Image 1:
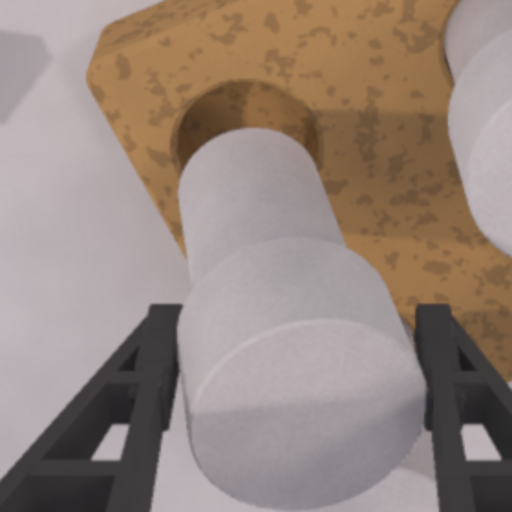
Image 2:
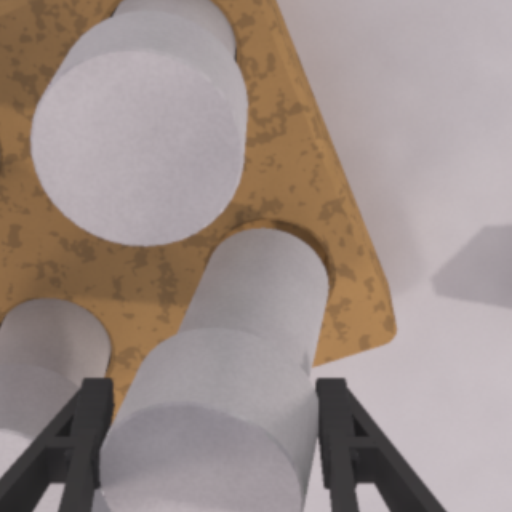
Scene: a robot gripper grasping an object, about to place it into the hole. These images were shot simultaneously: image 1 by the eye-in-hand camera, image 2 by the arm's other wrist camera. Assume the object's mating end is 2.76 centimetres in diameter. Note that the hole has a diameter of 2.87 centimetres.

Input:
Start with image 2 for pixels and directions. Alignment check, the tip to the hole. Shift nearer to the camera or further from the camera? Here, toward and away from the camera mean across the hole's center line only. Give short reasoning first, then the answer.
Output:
Image 2: tip at (268, 279), hole at (269, 276)
Image 1: tip at (248, 186), hole at (247, 149)
Let g be the gap along the axis, d the offset away from image 2's camera, and s the offset to the right in image 2
s ≈ -0.3 mm
In image 2 it looks 0.5 mm out along the axis: 0.49 g + 0.87 d = 0.5
In image 1 it looks 7.4 mm out along the axis: 0.46 g - 0.88 d + 0.08 s = 7.4
Solving: g = 8.3 mm, d = -4.1 mm
So: further
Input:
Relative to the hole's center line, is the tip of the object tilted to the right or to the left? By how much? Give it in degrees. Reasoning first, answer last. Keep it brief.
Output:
Tip at (268, 279)
50 mm back along its center line: (223, 414)
If it were straight, that would be at (265, 415)
The difference has a component of 42.2 px to the left
At about 5.5 px/mm, that's 42.2 / 5.5 = 7.7 mm
Its tail end leans asin(7.7 / 50) = 9° that way, so its tip points to the right
So: right, 9 degrees
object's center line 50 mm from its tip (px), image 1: (288, 337)
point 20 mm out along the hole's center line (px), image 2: (268, 322)
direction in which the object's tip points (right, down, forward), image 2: [0.19, -0.47, 0.86]
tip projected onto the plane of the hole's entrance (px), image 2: (268, 261)
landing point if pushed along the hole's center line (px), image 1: (249, 166)
